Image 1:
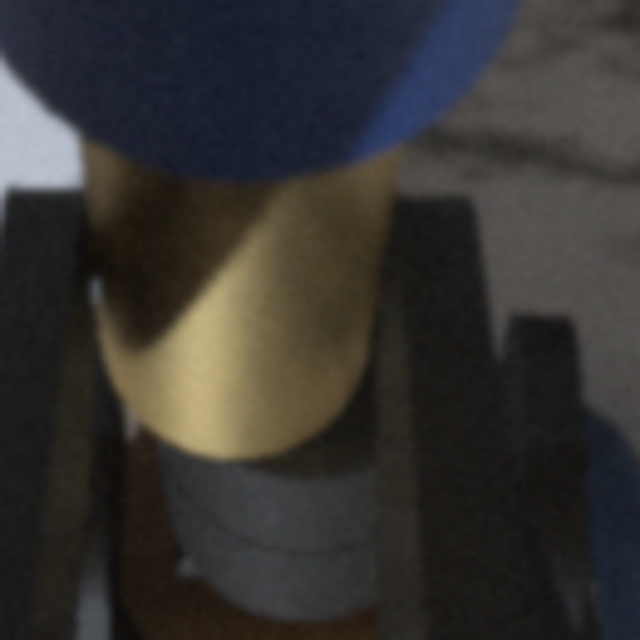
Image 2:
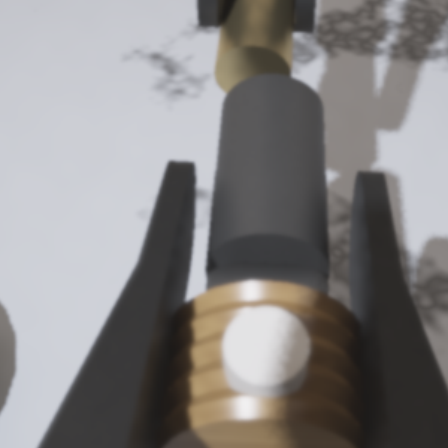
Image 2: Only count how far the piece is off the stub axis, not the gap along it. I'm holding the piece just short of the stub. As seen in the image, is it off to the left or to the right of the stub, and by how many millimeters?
To the right, 4 mm
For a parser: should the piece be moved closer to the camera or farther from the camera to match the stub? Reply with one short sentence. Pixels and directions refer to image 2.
It should be moved closer to the camera.
